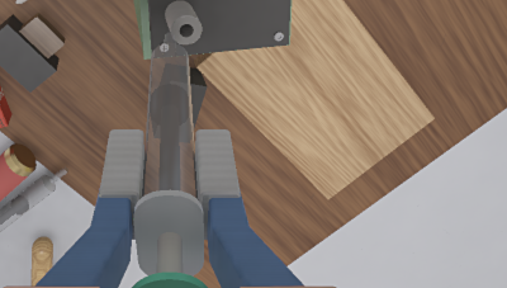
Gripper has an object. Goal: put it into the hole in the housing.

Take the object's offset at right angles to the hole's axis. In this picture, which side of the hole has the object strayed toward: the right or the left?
It has strayed toward the left.
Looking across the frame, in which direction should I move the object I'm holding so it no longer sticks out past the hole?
To the right.
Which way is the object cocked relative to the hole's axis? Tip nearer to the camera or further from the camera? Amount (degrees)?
4° nearer
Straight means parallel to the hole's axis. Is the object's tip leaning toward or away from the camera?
It's leaning toward the camera.
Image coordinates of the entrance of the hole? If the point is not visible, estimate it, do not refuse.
x=186, y=30
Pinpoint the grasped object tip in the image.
x=169, y=36
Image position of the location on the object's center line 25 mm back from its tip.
x=169, y=70
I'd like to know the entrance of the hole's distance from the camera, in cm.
19.3 cm
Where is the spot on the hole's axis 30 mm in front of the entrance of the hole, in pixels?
x=200, y=62
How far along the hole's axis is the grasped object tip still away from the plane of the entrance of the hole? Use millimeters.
1.2 mm
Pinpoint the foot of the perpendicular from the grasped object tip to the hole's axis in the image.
x=187, y=31
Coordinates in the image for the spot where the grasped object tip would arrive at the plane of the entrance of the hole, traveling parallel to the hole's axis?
x=169, y=35
